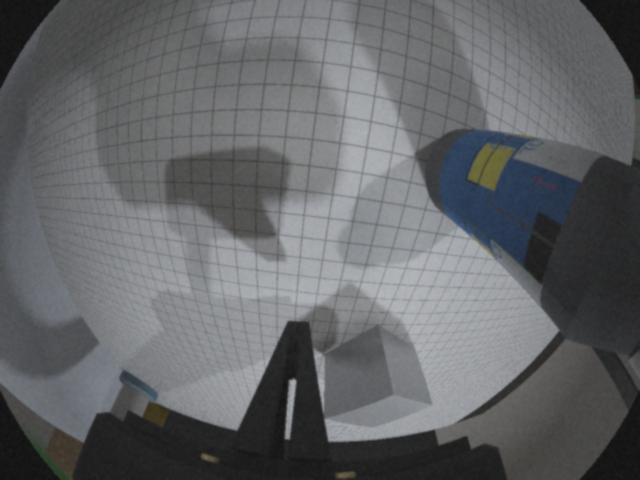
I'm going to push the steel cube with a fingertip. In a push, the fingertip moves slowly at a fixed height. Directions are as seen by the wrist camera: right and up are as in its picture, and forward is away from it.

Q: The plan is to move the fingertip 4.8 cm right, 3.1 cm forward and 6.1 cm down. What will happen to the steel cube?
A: It slides along with almost no turn.
